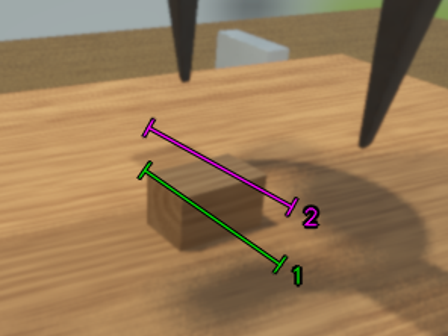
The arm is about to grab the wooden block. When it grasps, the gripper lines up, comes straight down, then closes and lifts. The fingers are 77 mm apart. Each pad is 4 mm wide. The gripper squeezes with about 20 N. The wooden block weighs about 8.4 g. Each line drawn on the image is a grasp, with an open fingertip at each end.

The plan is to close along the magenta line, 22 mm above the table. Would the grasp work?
No.
